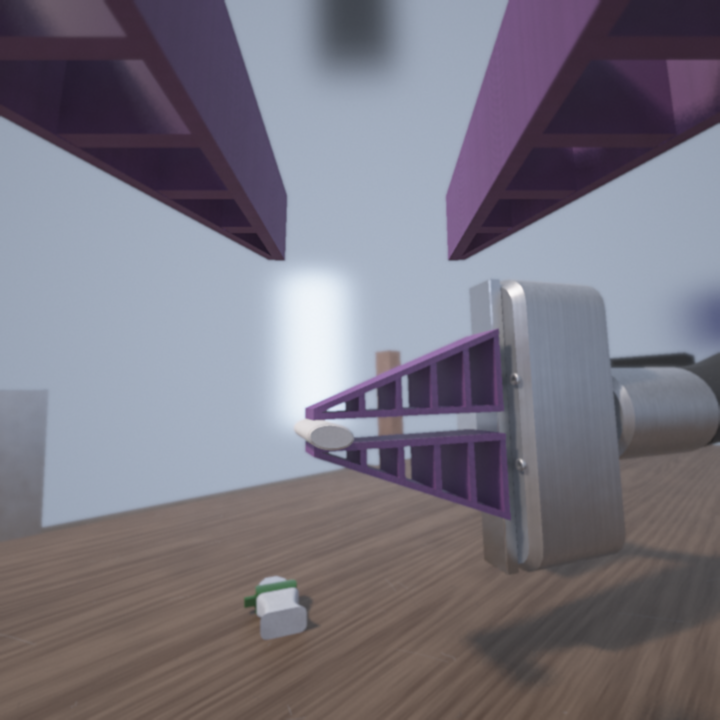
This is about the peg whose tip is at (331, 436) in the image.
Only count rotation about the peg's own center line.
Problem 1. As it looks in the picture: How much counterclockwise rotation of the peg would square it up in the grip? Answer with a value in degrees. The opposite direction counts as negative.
+7
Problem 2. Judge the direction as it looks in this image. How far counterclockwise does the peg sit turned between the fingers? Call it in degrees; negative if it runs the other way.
-7
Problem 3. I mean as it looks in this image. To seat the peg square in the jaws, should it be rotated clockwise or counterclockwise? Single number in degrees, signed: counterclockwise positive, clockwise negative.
+7
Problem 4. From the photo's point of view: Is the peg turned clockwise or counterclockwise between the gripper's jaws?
Clockwise
